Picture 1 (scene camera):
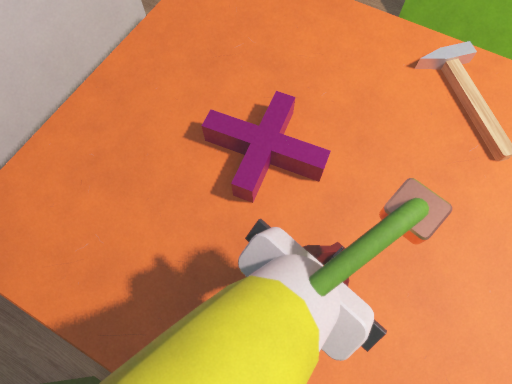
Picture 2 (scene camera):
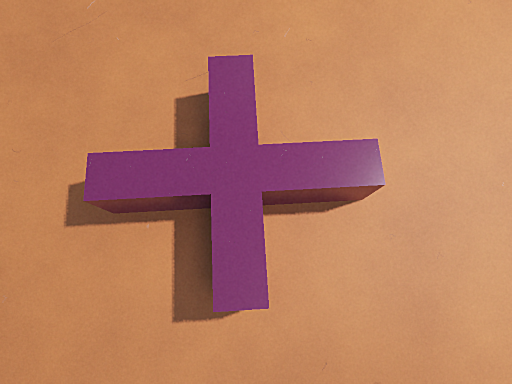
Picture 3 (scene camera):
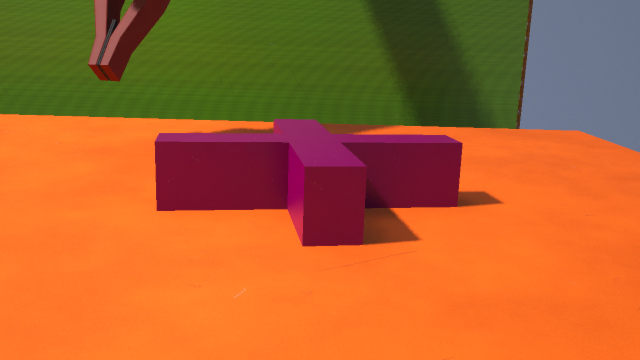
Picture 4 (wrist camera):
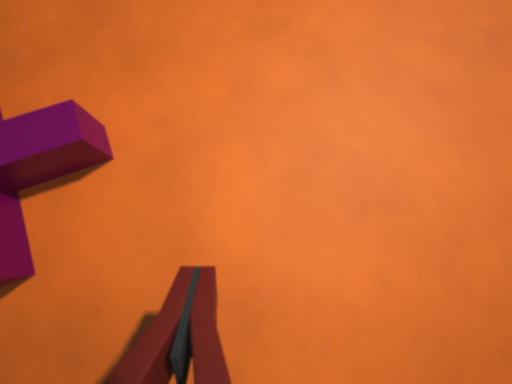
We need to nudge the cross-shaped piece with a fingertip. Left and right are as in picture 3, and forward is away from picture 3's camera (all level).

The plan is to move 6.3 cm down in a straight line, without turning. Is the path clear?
No.
